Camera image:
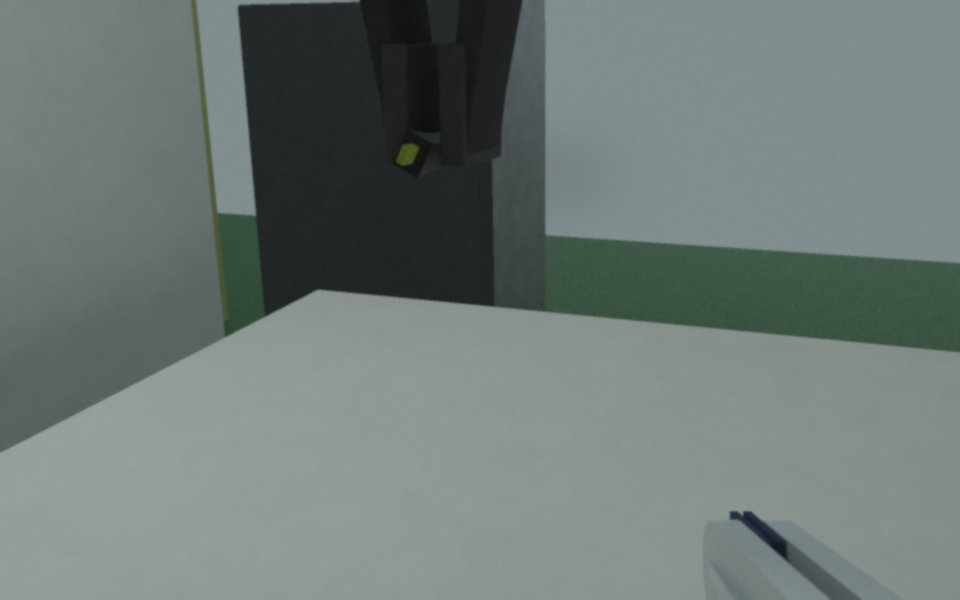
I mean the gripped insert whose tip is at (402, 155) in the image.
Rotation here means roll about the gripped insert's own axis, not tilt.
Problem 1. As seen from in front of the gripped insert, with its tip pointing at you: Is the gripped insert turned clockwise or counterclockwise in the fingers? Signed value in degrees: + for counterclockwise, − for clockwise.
-25
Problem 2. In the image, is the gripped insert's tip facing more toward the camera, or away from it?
toward
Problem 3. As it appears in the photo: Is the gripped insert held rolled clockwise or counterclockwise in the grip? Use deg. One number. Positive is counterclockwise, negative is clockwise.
-25
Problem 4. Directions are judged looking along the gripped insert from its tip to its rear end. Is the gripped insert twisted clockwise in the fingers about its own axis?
yes
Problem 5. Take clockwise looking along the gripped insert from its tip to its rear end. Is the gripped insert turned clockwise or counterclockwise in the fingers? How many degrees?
clockwise, 25 degrees
